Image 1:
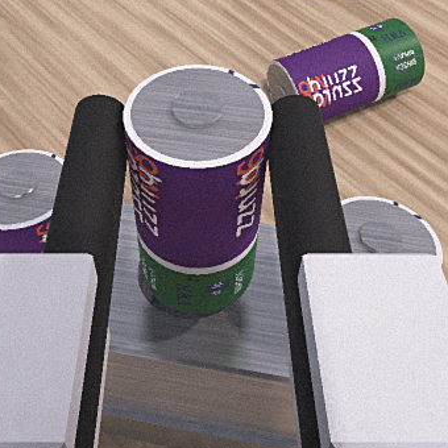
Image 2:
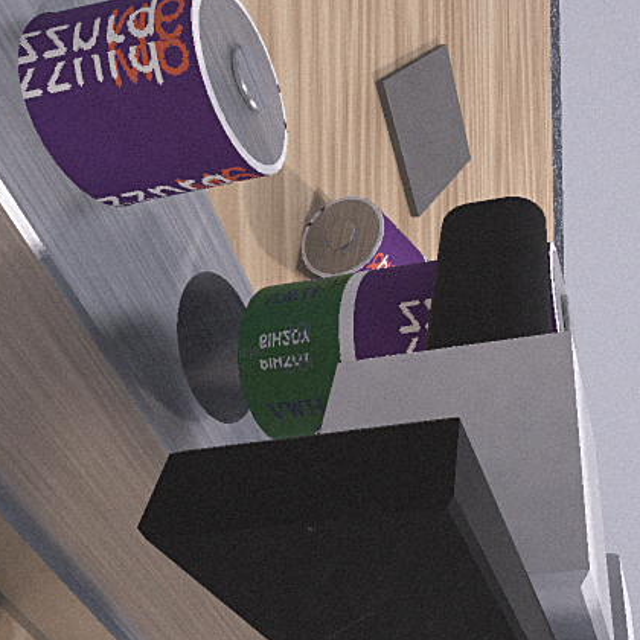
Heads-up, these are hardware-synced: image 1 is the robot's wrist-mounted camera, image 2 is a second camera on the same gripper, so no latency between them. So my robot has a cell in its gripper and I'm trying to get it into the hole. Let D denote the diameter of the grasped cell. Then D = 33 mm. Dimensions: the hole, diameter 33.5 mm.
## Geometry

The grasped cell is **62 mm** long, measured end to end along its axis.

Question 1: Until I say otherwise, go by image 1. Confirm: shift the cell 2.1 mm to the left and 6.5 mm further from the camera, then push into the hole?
Not yet. Tilt the cell's back end 5 degrees further from the camera, pivoting on its tip. Then make that move, and slide it straight in.
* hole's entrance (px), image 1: (190, 271)
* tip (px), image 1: (197, 261)
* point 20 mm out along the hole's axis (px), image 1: (191, 229)
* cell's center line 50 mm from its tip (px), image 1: (197, 144)
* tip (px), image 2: (280, 363)
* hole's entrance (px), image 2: (222, 346)
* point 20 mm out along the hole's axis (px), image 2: (310, 329)
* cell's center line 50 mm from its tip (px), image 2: (511, 331)
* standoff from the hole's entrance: 13.5 mm
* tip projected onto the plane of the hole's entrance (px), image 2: (219, 375)
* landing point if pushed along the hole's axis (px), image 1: (196, 289)
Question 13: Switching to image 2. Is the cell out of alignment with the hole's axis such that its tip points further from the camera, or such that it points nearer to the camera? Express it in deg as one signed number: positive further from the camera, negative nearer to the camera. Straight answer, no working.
5
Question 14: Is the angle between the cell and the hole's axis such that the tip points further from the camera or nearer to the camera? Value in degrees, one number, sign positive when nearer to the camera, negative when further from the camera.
-5
